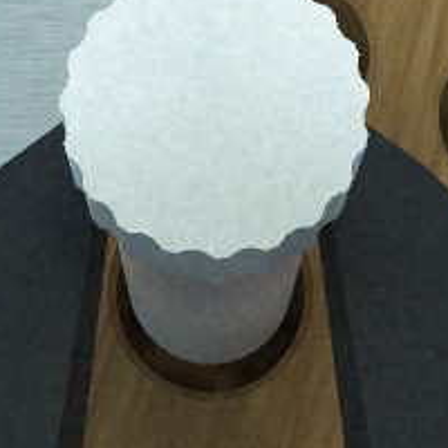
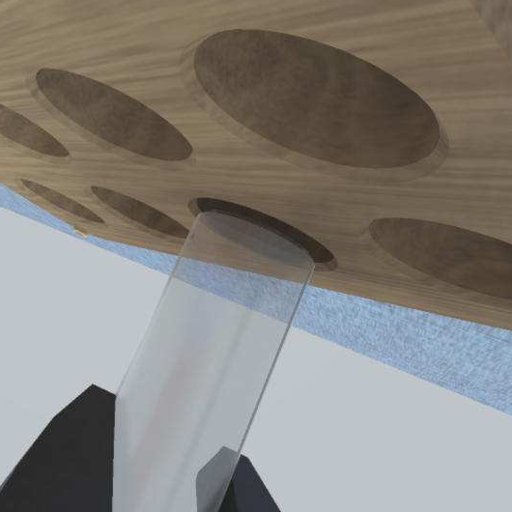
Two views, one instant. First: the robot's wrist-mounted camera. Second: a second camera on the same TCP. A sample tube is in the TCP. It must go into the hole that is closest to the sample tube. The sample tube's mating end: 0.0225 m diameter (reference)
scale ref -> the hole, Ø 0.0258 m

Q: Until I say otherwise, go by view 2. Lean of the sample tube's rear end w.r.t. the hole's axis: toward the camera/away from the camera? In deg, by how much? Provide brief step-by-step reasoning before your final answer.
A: If it were straight, the sample tube would be seen about 76° from end-on
It's seen about 75° from end-on
Its rear end leans 76 - 75 = 1° toward the camera, so its tip points away from the camera
So: Toward, 1 degree

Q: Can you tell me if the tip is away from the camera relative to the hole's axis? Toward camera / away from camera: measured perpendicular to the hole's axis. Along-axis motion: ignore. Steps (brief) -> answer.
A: View 2: tip at (256, 237), hole at (260, 235)
View 1: tip at (210, 276), hole at (210, 287)
Let g be the gap along the axis, d the offset away from view 2's camera, and s the offset to the right in view 2
s ≈ -0.5 mm
In view 2 it looks 0.5 mm out along the axis: 0.97 g + 0.25 d = 0.5
In view 1 it looks 1.4 mm out along the axis: 0.22 g + 0.88 d - 0.43 s = 1.4
Solving: g = 0.2 mm, d = 1.3 mm
So: Yes
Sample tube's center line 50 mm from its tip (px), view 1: (213, 156)
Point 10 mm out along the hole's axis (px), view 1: (210, 268)
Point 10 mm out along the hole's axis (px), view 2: (238, 287)
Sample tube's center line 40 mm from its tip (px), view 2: (162, 456)
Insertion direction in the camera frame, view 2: [0.42, -0.86, 0.28]
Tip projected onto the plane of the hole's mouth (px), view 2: (256, 236)
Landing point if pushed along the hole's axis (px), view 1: (210, 277)

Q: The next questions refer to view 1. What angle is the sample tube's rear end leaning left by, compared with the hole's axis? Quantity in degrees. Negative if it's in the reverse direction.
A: 0

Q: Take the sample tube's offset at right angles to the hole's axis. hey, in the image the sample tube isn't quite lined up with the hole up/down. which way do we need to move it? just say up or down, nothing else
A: down

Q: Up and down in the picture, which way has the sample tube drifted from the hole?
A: Up
